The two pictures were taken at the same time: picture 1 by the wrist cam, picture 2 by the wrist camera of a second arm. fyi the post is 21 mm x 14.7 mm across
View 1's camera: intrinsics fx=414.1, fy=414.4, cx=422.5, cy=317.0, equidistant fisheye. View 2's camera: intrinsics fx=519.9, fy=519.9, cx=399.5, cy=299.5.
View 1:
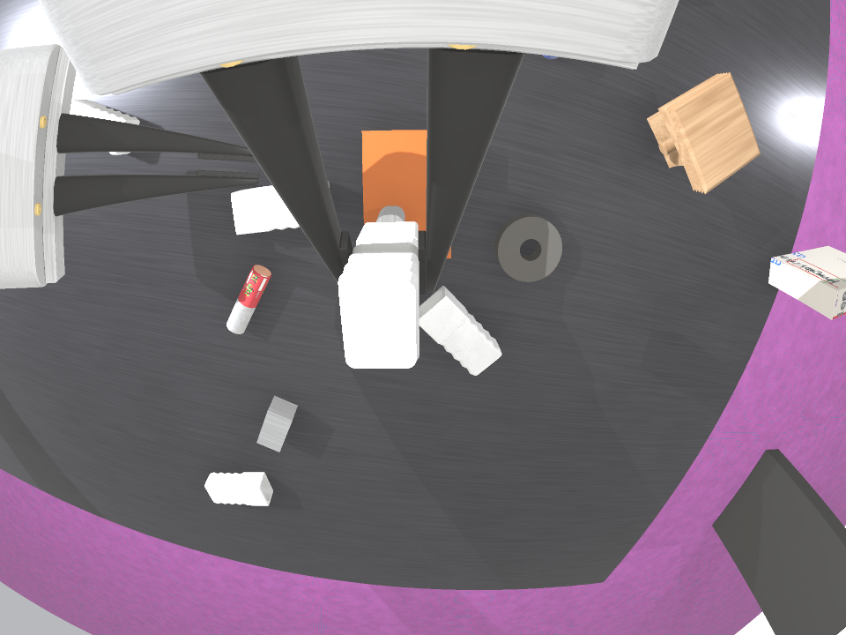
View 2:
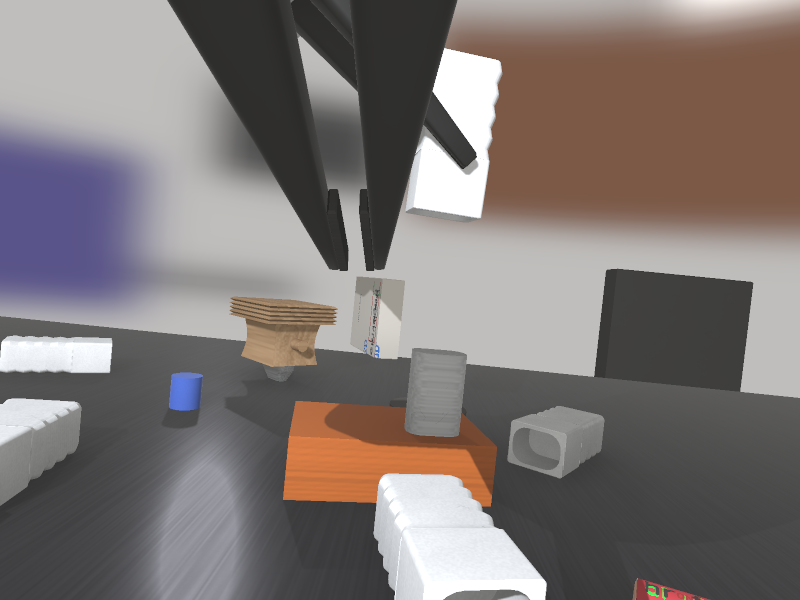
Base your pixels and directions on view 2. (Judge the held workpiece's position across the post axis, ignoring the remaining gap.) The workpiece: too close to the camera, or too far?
Too far
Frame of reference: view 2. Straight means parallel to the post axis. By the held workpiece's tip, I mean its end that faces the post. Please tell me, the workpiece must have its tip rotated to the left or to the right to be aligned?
To the right.
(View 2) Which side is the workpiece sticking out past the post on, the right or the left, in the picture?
left
